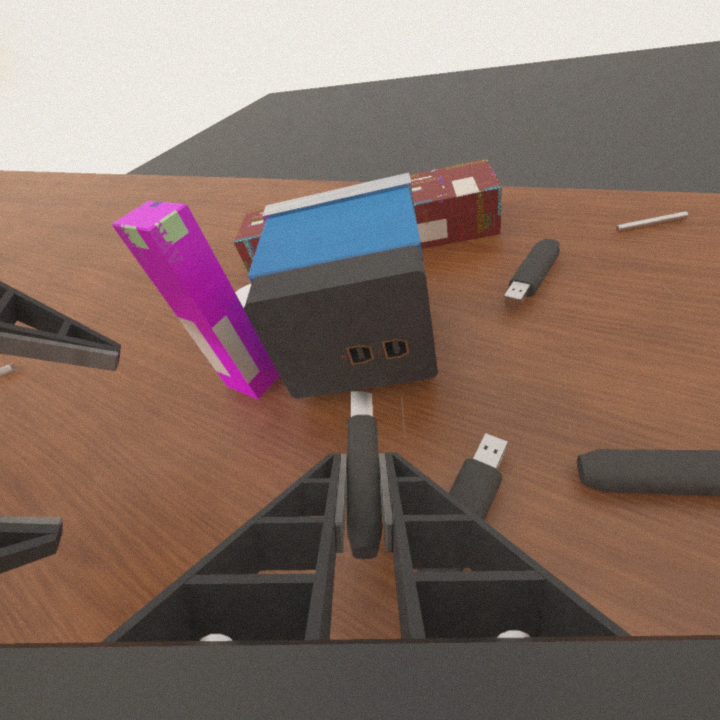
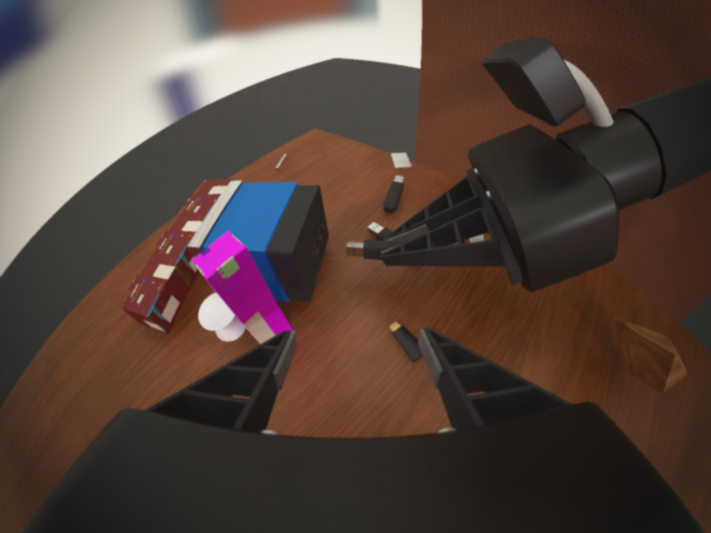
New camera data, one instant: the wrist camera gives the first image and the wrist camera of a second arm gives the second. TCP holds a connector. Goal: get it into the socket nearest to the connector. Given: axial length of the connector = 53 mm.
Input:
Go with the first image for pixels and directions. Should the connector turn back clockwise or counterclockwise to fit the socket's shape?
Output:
counterclockwise

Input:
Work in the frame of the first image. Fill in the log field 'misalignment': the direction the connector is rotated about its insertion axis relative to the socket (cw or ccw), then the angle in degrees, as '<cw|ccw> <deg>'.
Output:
cw 12

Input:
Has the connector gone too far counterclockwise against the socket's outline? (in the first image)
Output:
No
